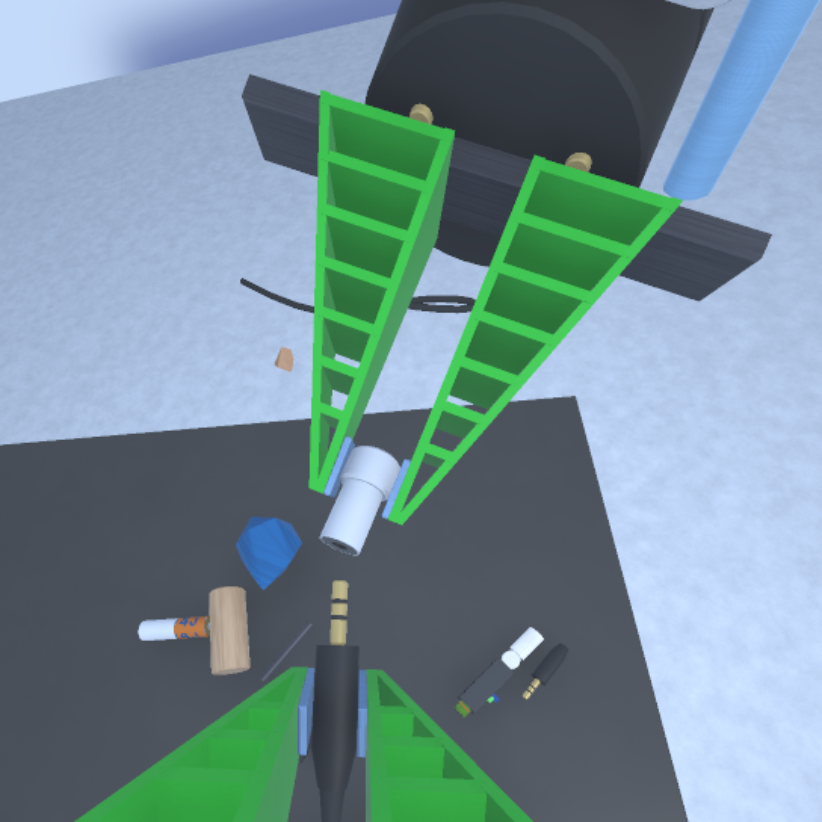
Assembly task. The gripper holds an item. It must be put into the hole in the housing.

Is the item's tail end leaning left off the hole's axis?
No
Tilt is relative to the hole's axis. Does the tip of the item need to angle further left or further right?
Further right
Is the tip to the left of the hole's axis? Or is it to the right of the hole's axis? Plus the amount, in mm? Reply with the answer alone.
Right, 3.4 mm
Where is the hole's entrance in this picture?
(339, 545)
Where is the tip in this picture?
(340, 580)
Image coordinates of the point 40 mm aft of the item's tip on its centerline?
(332, 782)
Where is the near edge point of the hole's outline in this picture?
(340, 543)
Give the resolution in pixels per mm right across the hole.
4.3
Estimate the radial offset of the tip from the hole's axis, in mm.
3.4 mm
